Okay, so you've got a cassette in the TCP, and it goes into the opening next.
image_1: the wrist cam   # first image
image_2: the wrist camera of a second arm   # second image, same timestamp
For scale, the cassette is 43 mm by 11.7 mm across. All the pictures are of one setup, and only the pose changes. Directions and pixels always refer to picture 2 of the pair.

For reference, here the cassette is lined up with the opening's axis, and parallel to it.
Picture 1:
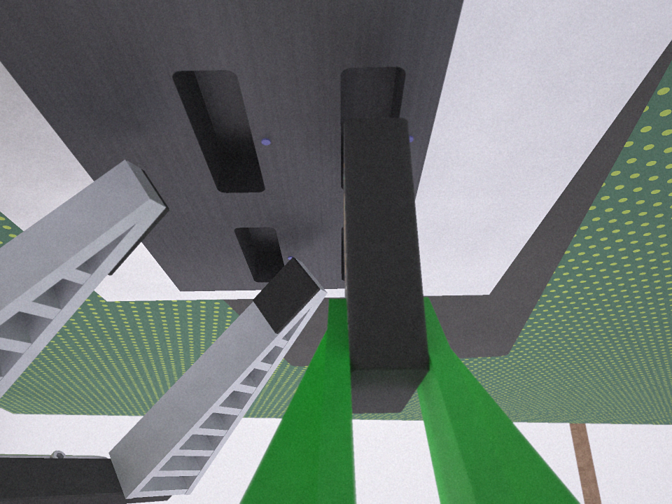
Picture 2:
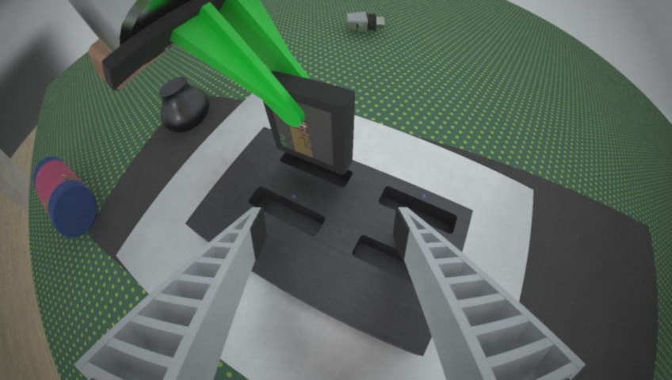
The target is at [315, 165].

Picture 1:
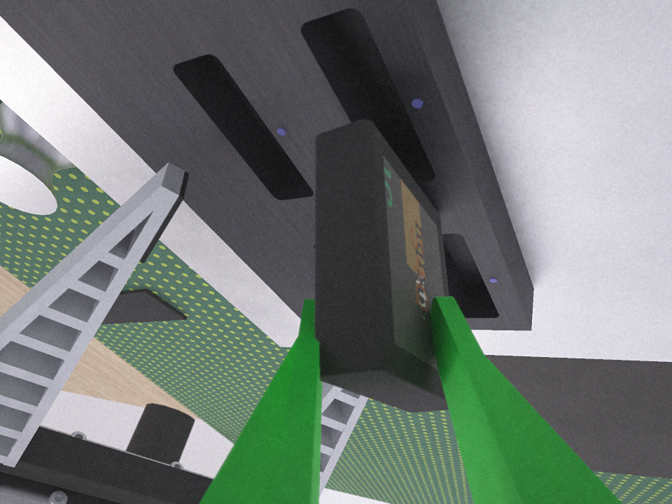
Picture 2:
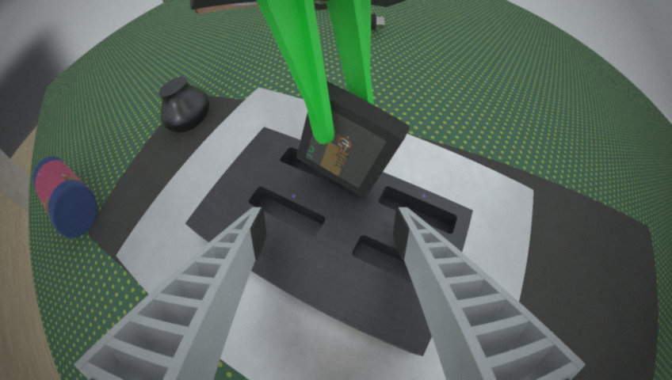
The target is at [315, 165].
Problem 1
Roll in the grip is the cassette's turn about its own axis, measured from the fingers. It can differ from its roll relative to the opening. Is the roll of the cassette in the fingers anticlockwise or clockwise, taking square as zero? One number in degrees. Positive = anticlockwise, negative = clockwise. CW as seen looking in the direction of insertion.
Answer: 27
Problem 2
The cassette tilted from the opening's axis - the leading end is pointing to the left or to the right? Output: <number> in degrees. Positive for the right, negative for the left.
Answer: -17
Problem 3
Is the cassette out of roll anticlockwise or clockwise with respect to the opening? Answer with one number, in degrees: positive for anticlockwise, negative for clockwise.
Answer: 0
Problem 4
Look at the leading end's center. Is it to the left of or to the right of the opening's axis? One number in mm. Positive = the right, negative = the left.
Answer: 10.5
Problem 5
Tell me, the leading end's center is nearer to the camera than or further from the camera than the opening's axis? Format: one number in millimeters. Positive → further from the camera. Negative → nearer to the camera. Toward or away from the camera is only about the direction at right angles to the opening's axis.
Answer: -9.5
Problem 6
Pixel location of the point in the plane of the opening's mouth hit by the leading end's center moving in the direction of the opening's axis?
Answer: [334, 177]
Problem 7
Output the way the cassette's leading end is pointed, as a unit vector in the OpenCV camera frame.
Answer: [-0.25, 0.54, 0.81]

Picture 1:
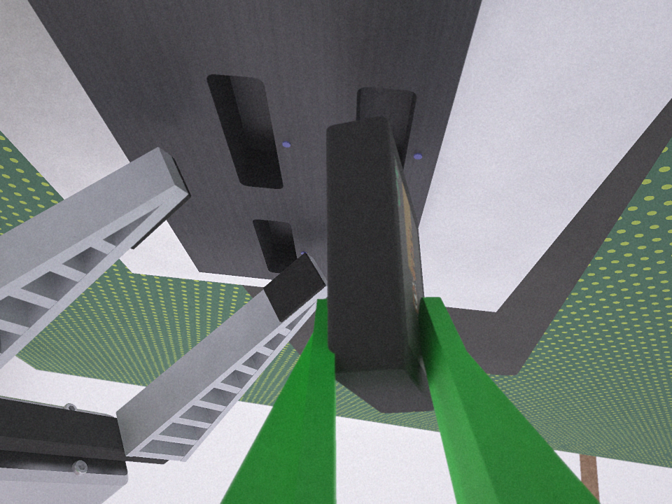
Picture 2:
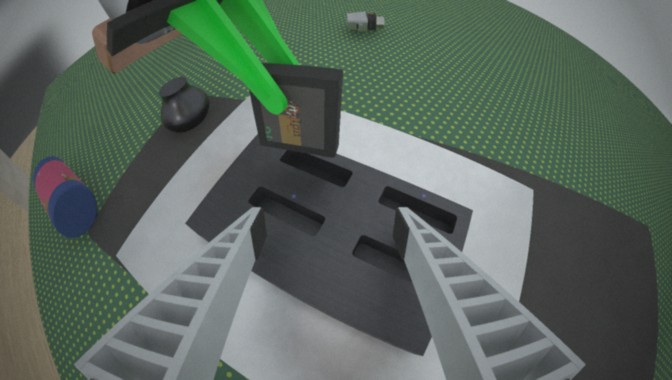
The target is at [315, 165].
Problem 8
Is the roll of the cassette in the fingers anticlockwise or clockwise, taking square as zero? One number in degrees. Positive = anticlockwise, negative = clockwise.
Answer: 15
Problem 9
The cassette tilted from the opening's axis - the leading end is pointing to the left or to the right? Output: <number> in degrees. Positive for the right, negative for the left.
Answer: -5
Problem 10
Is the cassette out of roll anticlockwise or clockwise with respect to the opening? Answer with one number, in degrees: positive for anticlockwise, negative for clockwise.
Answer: 15
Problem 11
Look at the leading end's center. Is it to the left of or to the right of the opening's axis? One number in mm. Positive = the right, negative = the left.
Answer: -6.9
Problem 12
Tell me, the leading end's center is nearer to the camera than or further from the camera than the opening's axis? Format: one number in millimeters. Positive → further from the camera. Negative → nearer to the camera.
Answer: 5.7
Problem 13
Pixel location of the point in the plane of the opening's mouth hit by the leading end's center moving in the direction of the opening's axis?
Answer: [302, 160]
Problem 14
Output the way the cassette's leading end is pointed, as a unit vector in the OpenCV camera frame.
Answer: [-0.02, 0.62, 0.79]

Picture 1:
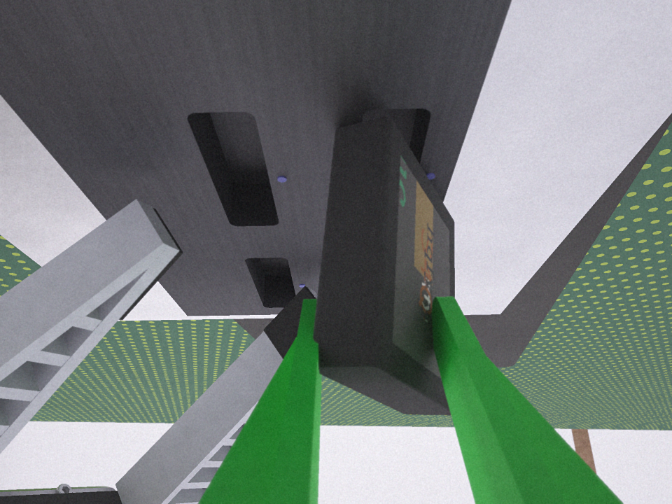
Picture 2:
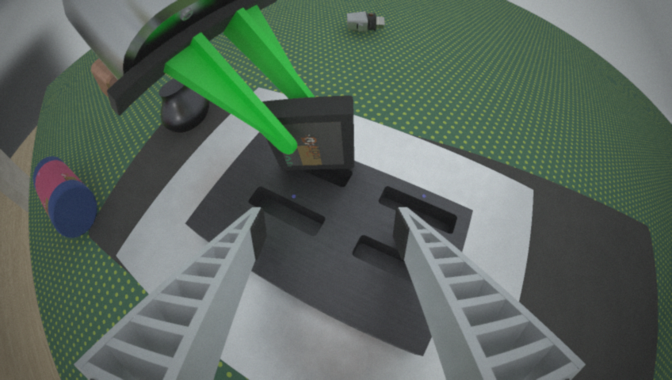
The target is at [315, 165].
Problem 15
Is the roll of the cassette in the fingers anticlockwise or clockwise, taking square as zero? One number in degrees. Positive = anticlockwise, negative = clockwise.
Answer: 26
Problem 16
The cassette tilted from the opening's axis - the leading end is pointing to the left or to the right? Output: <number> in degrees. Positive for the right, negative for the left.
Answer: 3
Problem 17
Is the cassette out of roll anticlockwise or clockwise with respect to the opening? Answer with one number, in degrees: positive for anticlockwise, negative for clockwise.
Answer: 26
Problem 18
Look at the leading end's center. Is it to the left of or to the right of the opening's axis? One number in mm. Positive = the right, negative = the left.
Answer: 1.6
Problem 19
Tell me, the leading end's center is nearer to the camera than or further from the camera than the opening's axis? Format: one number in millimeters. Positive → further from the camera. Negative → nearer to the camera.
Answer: 2.3
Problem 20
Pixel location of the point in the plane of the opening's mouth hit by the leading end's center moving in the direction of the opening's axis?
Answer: [317, 162]
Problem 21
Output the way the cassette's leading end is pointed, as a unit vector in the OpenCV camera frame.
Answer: [0.09, 0.44, 0.89]

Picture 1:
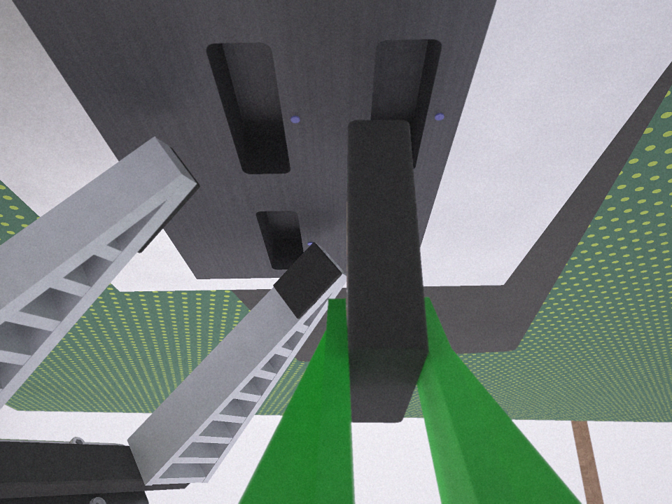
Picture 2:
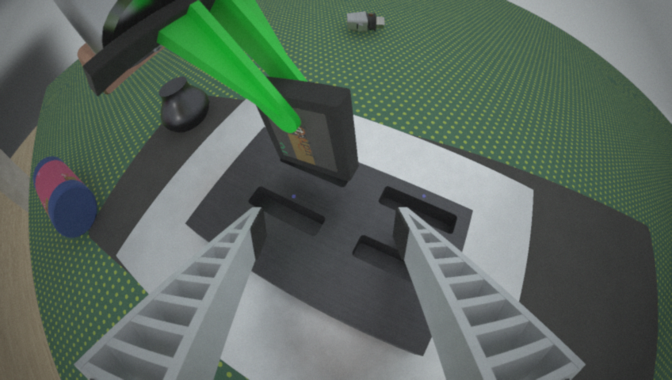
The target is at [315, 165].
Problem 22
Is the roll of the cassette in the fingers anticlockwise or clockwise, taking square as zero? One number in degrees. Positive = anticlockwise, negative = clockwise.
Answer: 0
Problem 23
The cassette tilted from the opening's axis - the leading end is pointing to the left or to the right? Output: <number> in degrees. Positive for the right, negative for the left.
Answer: 6
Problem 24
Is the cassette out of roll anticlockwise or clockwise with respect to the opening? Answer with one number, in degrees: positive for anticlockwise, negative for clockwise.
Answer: 0
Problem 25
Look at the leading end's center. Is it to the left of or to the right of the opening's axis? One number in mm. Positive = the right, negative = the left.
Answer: 1.4
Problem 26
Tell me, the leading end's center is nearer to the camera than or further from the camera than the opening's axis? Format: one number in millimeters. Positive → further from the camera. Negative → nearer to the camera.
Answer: -8.4
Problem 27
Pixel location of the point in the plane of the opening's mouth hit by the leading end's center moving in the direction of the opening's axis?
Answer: [319, 177]
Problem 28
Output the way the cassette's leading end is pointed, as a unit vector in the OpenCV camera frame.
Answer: [0.15, 0.54, 0.82]

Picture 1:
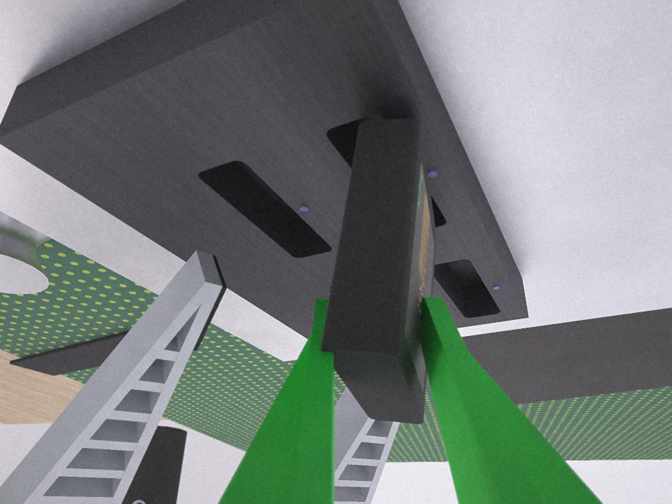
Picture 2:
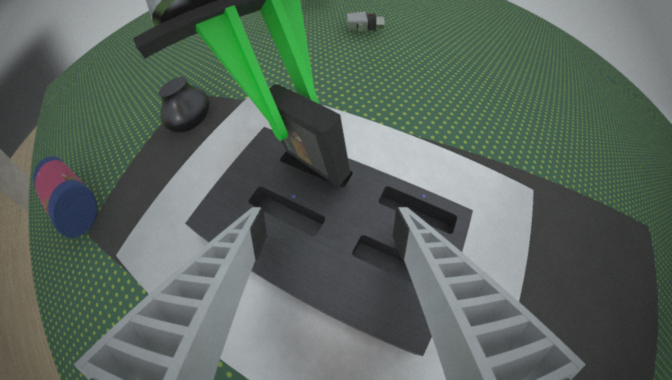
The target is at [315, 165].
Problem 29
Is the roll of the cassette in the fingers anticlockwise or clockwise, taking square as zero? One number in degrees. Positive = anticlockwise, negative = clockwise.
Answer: 13
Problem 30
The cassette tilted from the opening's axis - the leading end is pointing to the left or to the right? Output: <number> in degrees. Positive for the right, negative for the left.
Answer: 7
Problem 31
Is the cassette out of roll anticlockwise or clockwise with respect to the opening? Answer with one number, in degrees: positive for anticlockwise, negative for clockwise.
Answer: -13
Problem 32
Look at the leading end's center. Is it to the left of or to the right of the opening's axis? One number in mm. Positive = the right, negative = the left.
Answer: 1.1
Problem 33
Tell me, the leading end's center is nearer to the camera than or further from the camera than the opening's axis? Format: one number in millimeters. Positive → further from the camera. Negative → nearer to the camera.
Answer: 2.0
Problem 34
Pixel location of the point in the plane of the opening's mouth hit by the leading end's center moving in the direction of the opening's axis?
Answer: [316, 162]
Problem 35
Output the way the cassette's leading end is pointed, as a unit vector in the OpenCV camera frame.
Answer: [0.15, 0.46, 0.88]
